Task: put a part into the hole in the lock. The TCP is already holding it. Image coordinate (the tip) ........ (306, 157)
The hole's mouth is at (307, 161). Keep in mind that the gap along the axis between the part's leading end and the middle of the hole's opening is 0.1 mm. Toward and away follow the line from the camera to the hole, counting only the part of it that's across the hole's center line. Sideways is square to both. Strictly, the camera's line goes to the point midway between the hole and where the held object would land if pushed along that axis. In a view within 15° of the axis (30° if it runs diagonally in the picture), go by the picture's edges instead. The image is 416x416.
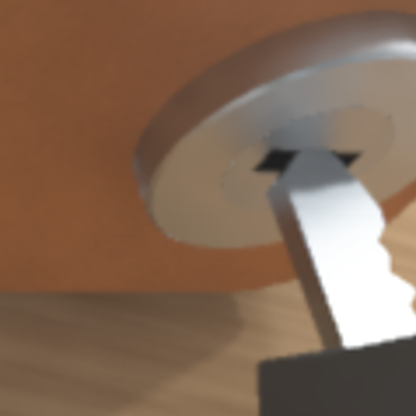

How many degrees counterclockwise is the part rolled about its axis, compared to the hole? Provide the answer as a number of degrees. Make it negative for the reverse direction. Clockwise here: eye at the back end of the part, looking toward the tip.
0

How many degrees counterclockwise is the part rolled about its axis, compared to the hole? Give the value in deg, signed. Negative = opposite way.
0

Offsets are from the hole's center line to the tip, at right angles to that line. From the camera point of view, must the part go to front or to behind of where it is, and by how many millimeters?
To behind, 1 mm

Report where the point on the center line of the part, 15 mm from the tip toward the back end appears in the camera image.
(364, 305)

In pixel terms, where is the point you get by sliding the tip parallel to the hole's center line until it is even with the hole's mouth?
(305, 155)

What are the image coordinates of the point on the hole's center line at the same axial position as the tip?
(307, 162)

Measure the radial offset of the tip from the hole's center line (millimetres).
1 mm
